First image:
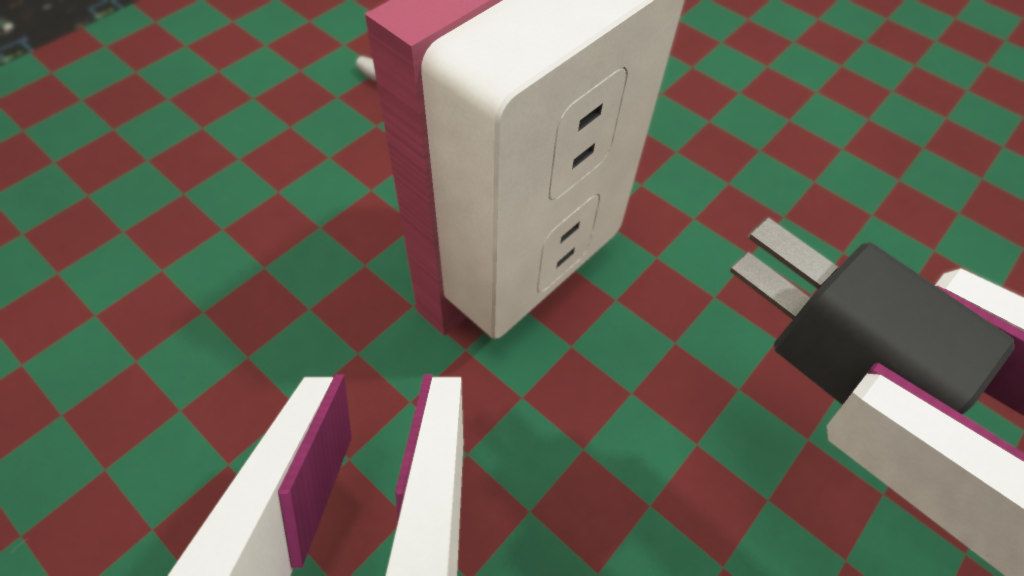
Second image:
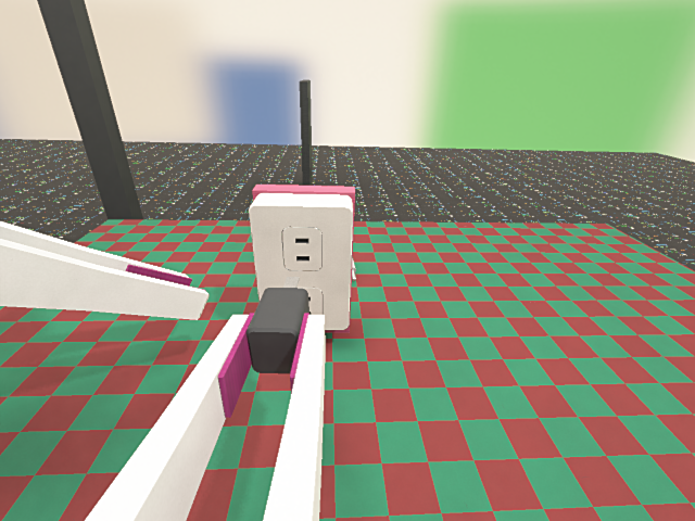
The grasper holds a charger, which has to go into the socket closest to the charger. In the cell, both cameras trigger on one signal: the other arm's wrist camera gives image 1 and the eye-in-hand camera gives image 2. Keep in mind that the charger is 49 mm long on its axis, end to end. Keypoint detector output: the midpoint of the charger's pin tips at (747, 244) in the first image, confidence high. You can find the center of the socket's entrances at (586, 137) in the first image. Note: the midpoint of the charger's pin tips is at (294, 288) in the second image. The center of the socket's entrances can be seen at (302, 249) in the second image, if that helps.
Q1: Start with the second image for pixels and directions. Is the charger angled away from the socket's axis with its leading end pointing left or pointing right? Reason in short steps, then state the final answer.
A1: Leading end at (294, 288)
30 mm back along its center line: (283, 324)
If it were straight, that would be at (286, 324)
The difference has a component of 3.3 px left
At about 2.26 px/mm, that's 3.3 / 2.26 = 1.5 mm
Its rear end leans asin(1.5 / 30) = 3° that way, so its leading end points right
So: right
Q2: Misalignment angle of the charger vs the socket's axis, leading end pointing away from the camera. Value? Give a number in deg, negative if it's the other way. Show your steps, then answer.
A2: Leading end at (294, 288)
30 mm back along its center line: (283, 324)
If it were straight, that would be at (286, 324)
The difference has a component of 1.0 px farther from the camera
At about 1.76 px/mm, that's 1.0 / 1.76 = 0.6 mm
Its rear end leans asin(0.6 / 30) = 1° that way, so its leading end points closer to the camera
So: -1
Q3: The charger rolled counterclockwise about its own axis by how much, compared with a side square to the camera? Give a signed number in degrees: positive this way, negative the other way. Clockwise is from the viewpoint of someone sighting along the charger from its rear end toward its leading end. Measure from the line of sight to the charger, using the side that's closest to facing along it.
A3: 18
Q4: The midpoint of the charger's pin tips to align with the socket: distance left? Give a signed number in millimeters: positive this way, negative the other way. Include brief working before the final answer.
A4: Leading end at (294, 288), socket at (302, 249)
Gap along the axis ≈ 45.6 mm
Pushed straight in, it lands at (302, 249)
Its miss has a component of 0.2 px left
Scale that way ≈ 1.59 px/mm
Offset = 0.2 / 1.59 = 0.1 mm
So: -0.1
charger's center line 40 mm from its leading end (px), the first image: (915, 368)
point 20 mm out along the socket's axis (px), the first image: (652, 181)
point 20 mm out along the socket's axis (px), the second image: (299, 264)
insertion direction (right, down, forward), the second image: [-0.02, -0.49, 0.87]
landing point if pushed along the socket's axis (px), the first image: (586, 136)
